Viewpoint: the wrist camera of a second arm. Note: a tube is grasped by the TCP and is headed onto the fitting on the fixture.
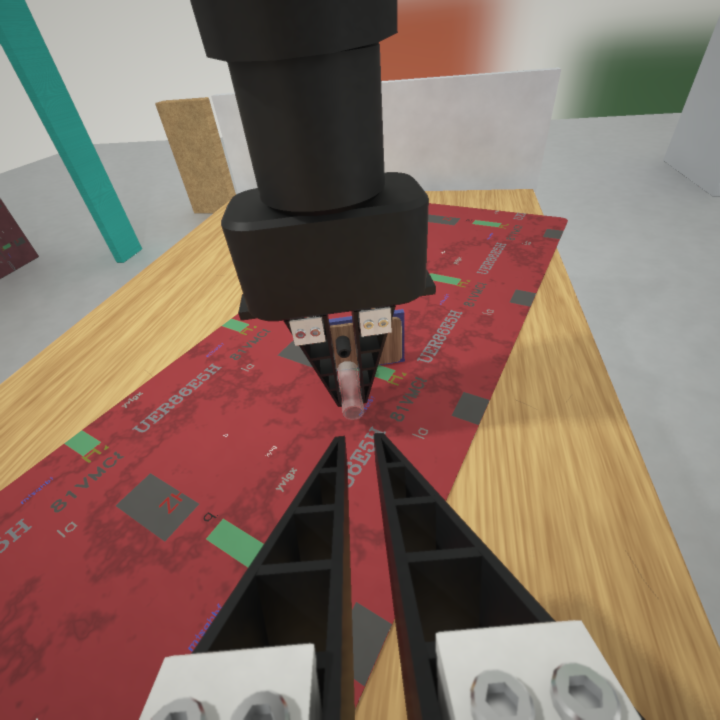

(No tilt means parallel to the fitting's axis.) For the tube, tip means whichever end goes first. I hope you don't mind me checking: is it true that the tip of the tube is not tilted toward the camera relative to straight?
No
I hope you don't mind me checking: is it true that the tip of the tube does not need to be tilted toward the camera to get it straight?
Yes
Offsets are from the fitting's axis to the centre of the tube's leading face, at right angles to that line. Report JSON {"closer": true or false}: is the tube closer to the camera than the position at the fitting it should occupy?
{"closer": false}
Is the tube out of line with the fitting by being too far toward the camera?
No
